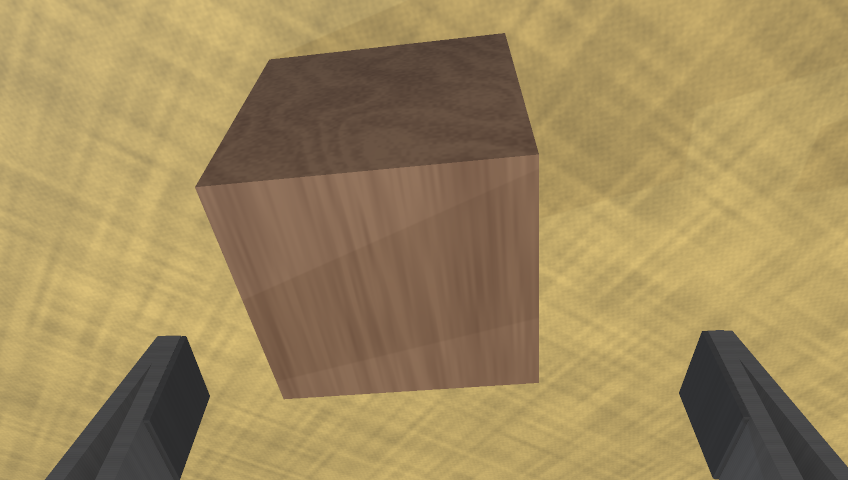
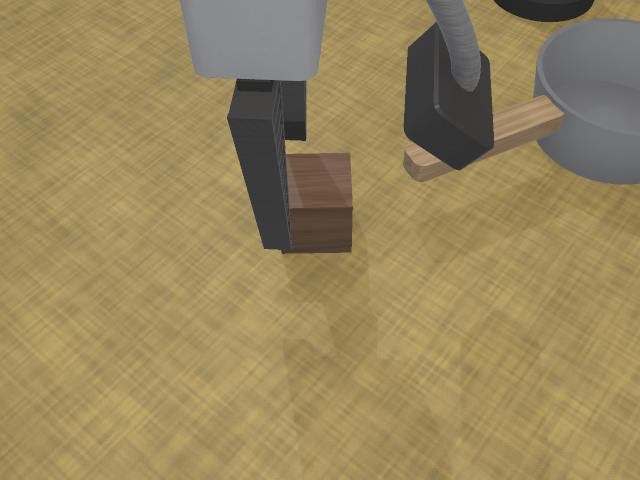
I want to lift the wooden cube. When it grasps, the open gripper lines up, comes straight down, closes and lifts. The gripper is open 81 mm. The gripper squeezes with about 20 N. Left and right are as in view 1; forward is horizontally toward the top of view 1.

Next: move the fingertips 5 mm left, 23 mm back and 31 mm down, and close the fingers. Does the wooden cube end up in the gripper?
No.
